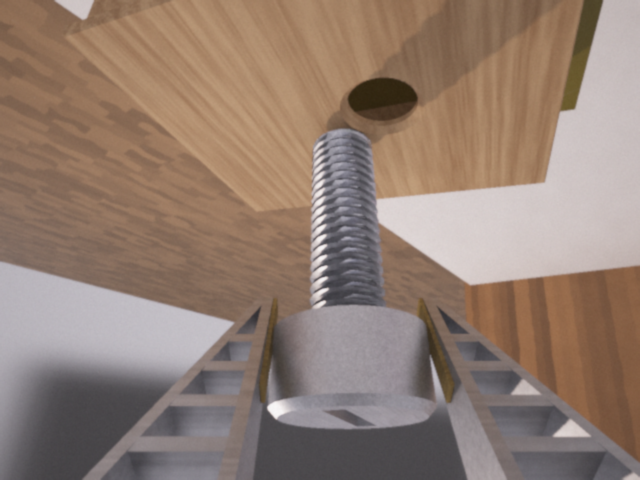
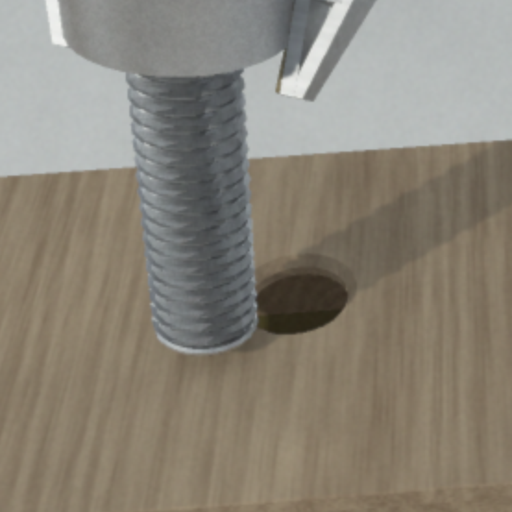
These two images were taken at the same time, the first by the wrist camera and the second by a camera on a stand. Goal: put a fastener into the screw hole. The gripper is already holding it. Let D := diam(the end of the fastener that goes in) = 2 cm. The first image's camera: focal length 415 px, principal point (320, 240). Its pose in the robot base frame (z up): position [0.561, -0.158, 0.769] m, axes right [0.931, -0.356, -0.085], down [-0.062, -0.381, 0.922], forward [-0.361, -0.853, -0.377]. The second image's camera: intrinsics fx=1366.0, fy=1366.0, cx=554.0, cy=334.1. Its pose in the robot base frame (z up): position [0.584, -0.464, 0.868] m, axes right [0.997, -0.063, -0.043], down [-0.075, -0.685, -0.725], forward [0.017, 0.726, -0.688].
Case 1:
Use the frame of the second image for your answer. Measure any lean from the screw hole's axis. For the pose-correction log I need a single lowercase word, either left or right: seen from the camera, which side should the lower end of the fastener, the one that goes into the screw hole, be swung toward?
right
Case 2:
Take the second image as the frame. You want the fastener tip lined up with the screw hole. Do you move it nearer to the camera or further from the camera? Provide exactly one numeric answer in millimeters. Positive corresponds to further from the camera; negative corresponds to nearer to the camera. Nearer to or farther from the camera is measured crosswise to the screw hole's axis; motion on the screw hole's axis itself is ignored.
7.4
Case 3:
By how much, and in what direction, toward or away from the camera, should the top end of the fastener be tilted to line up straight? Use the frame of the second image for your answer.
4.5° toward the camera
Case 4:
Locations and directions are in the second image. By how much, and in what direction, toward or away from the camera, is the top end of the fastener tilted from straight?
4.5° away from the camera
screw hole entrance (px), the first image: (381, 108)
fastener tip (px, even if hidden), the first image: (342, 148)
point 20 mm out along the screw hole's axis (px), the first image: (379, 167)
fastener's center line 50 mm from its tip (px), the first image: (347, 288)
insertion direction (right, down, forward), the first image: [0.08, -0.92, 0.38]
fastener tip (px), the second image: (206, 327)
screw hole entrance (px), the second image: (295, 292)
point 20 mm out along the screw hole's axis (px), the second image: (277, 215)
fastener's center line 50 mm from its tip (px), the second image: (186, 94)
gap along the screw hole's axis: 3.2 mm
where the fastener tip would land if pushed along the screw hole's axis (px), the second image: (209, 339)
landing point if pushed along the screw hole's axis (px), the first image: (342, 140)
